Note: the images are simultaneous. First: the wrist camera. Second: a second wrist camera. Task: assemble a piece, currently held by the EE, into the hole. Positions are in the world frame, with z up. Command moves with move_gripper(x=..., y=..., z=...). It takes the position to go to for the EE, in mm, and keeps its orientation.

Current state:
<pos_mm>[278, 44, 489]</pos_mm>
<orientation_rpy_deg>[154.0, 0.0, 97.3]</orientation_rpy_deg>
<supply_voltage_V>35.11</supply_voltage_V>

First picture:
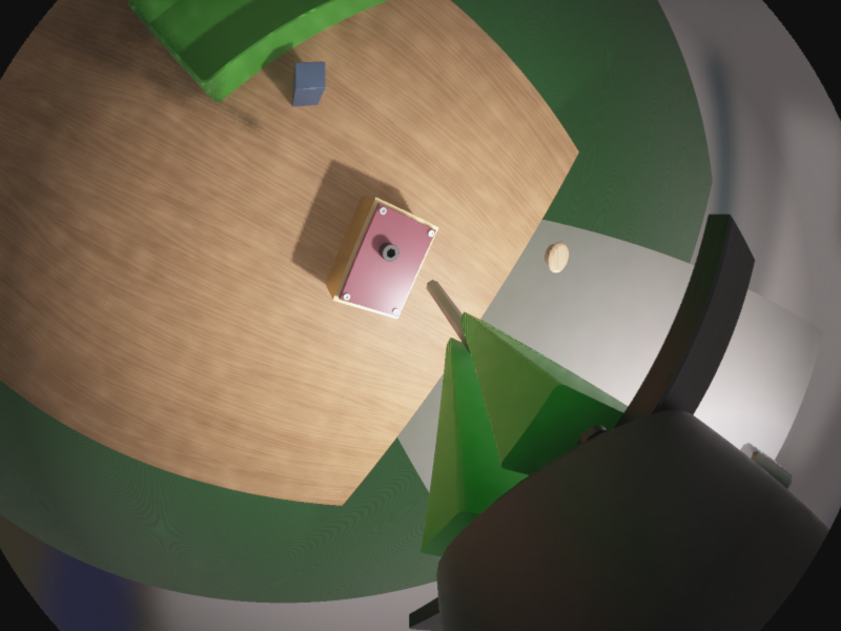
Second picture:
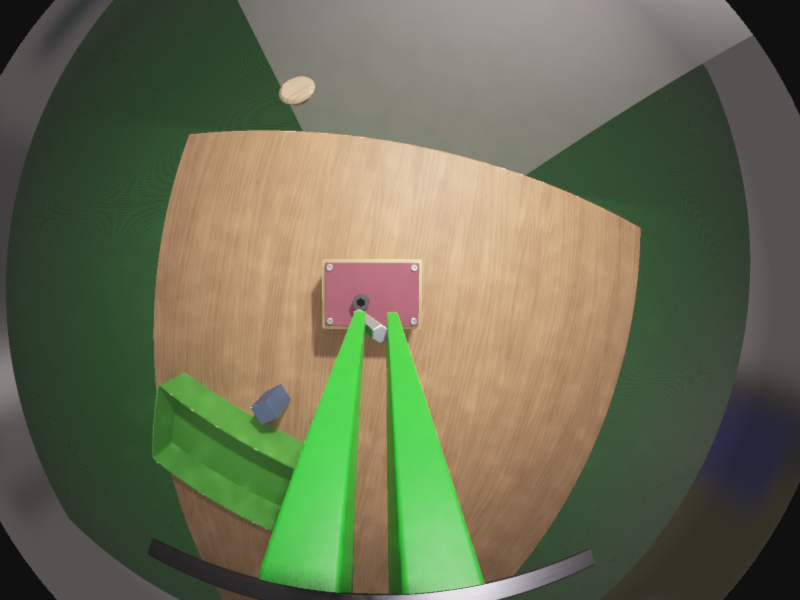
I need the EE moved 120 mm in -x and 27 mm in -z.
move_gripper(x=158, y=44, z=462)
